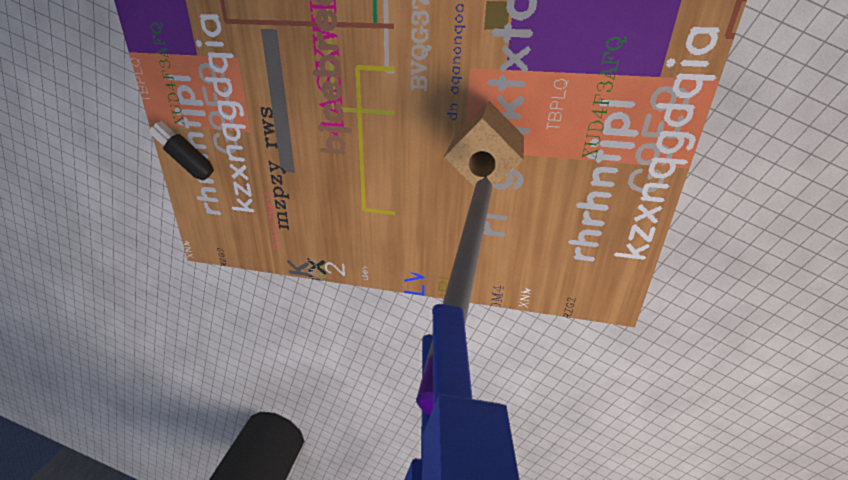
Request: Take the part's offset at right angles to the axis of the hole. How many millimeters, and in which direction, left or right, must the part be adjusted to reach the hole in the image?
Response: 3.9 mm, left
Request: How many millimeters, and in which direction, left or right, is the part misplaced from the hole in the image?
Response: 3.9 mm, right
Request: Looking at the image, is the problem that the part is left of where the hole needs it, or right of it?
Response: It's right of it.
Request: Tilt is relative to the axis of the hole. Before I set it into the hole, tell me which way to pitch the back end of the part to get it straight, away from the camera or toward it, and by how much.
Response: Toward the camera by 4.2°
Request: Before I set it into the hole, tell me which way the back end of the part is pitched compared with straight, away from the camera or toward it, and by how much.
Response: Away from the camera by 4.2°
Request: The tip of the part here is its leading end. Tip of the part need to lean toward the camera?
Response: No
